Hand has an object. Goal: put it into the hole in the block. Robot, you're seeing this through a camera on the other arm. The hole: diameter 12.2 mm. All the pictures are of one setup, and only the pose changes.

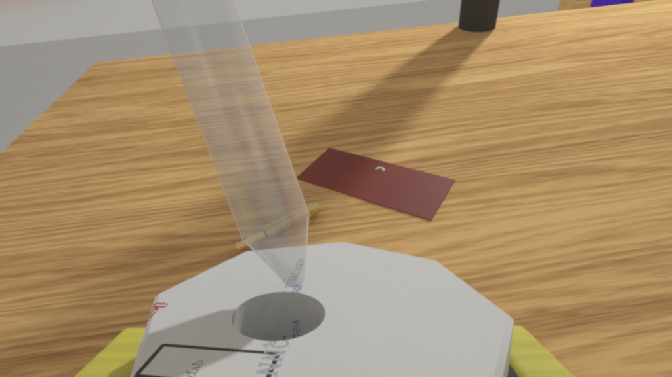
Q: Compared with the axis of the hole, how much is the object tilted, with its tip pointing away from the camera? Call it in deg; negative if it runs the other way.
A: -7
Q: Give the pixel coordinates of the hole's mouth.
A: (279, 313)
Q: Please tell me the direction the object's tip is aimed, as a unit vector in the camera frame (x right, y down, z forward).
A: [0.31, 0.94, 0.14]

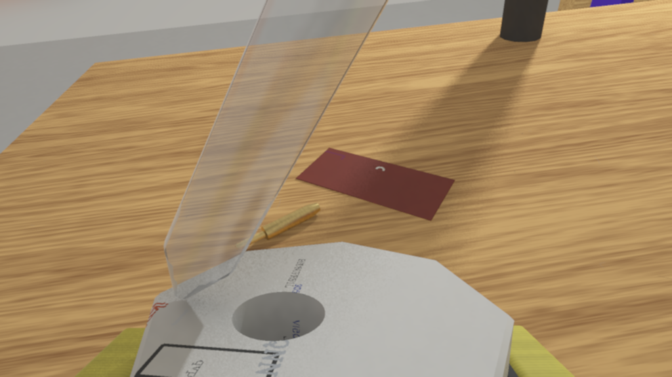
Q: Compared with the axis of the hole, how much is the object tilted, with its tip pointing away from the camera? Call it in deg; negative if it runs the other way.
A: 27
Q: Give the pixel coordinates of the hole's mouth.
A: (279, 313)
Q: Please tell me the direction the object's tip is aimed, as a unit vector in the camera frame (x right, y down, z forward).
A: [-0.49, 0.74, 0.47]

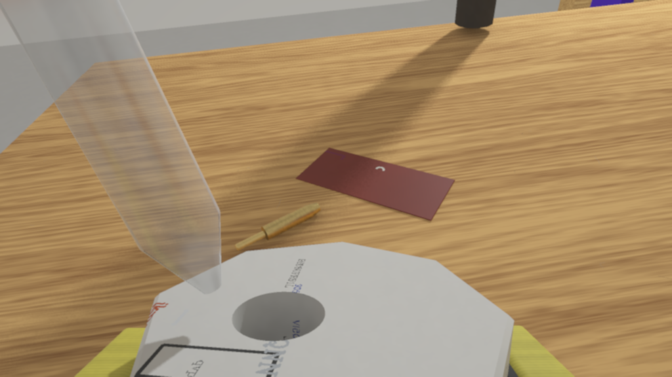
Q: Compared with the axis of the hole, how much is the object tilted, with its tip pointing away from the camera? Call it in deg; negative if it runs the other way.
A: 2
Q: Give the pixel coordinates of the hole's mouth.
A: (279, 313)
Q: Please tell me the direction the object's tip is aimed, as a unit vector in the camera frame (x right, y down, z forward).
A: [0.32, 0.89, 0.33]

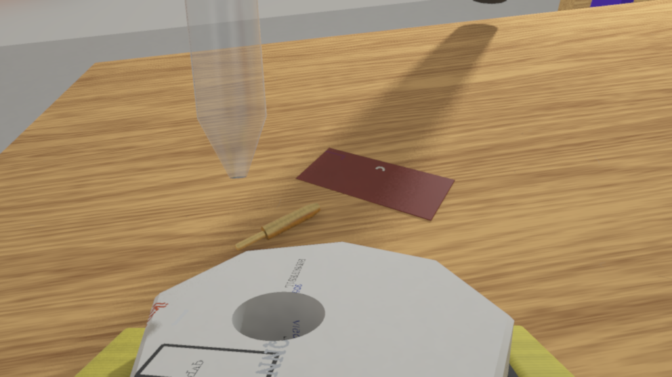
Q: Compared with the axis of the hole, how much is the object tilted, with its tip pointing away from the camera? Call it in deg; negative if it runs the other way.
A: -4
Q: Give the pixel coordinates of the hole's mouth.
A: (279, 313)
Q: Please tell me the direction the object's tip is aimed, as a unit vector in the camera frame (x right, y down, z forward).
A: [0.05, 0.99, 0.16]

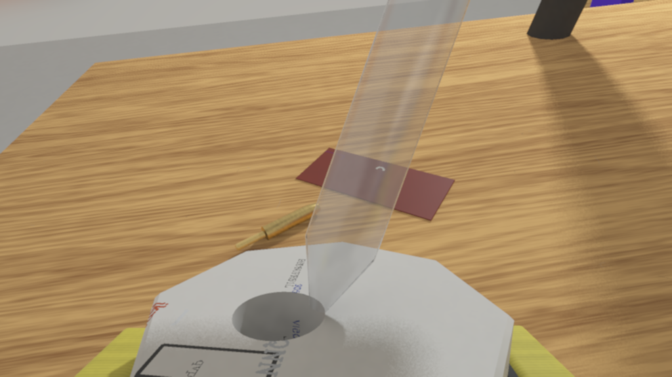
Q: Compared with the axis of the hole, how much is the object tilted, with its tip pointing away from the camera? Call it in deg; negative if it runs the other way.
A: -7
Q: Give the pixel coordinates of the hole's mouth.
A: (279, 313)
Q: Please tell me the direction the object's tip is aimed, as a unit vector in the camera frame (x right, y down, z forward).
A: [-0.33, 0.94, 0.07]

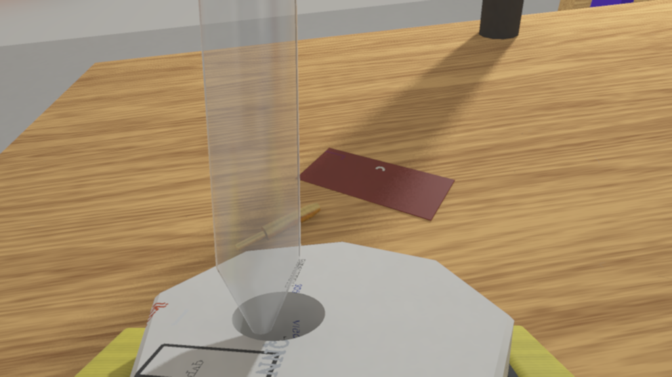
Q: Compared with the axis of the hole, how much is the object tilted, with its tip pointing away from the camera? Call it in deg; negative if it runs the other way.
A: 0
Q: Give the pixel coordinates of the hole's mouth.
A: (279, 313)
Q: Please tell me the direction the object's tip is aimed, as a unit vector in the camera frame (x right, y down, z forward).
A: [-0.01, 0.97, 0.22]

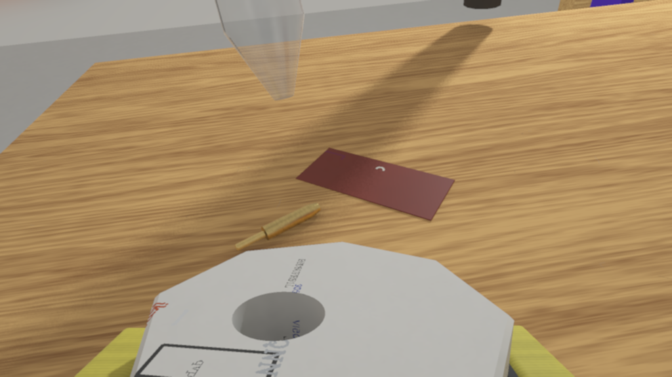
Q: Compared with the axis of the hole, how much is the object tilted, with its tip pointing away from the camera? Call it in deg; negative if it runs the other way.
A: -7
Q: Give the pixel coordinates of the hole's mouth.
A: (279, 313)
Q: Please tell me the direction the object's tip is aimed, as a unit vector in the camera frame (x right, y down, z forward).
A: [0.24, 0.96, 0.14]
